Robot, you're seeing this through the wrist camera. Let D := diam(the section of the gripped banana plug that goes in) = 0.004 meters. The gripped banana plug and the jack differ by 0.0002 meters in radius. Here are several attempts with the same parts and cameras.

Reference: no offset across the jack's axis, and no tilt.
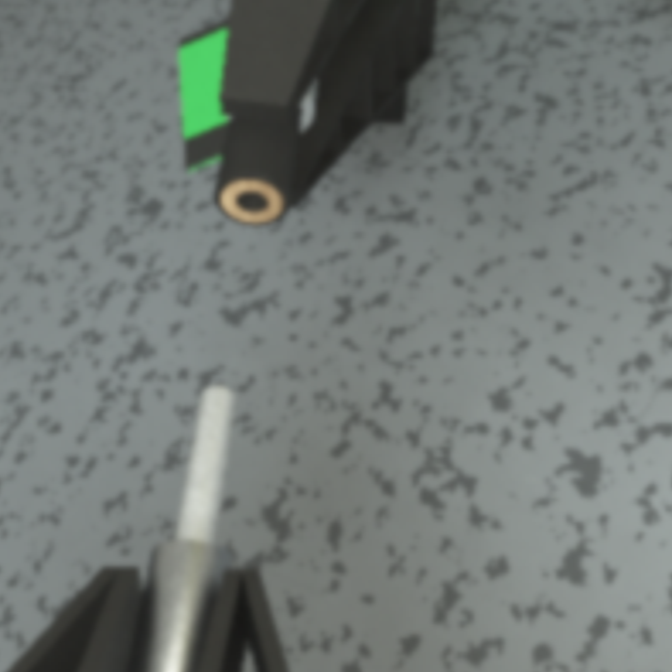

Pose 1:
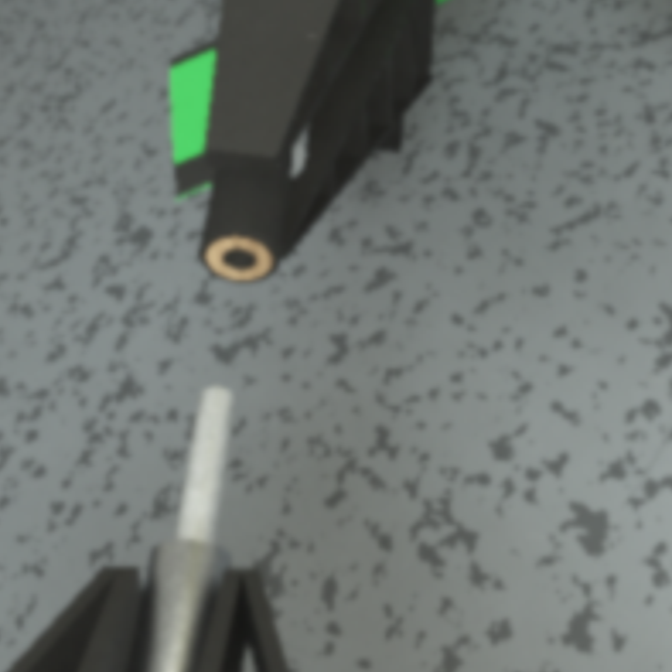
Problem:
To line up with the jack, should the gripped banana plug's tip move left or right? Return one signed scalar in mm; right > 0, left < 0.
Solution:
-0.2
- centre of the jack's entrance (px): (239, 259)
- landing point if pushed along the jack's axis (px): (240, 259)
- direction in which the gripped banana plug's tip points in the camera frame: [0.01, -0.71, 0.71]
